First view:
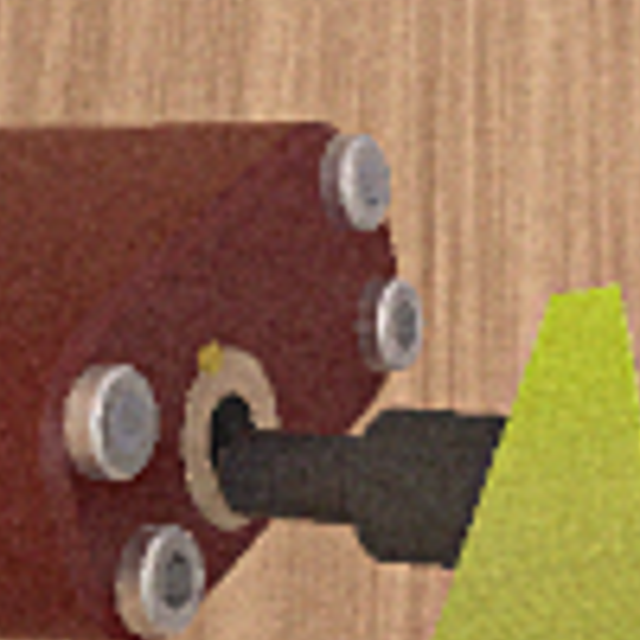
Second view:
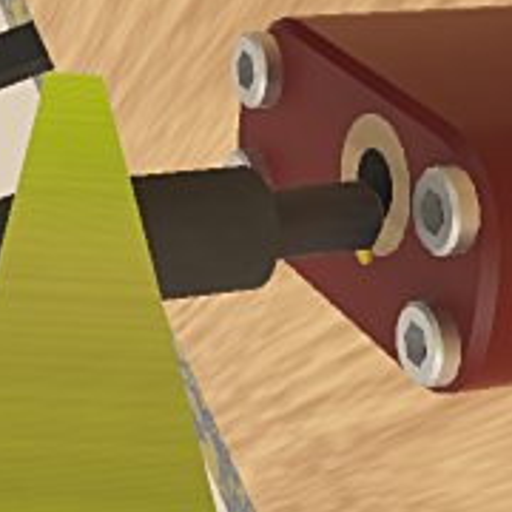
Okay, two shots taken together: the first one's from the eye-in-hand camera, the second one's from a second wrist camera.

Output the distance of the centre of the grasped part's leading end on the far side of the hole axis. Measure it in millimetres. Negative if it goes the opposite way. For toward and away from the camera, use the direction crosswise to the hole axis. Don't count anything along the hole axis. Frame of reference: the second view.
-4
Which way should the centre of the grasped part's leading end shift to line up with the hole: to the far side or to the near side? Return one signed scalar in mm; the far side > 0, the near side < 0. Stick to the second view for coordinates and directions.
4
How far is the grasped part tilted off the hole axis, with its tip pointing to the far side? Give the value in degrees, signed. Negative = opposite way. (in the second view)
4
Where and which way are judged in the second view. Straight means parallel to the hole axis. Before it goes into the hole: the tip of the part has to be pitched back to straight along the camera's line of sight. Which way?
Toward the lens
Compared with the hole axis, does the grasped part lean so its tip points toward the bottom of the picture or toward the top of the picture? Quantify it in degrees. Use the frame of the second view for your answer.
1° up
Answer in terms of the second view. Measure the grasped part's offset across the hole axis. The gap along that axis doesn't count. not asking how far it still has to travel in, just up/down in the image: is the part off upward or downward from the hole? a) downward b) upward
a
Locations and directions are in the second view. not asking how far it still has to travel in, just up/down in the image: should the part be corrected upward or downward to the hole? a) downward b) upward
b
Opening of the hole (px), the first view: (231, 439)
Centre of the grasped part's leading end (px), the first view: (234, 471)
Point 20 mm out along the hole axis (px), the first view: (518, 445)
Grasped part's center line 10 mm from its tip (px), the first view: (375, 483)
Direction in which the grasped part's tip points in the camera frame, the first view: [-0.94, -0.07, 0.34]
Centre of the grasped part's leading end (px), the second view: (370, 213)
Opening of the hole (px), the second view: (374, 185)
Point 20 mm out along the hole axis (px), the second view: (145, 205)
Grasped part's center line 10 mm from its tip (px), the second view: (259, 226)
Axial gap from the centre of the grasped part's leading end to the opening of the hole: 3 mm
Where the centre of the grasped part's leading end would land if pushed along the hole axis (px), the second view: (401, 210)
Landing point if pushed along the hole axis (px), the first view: (195, 470)
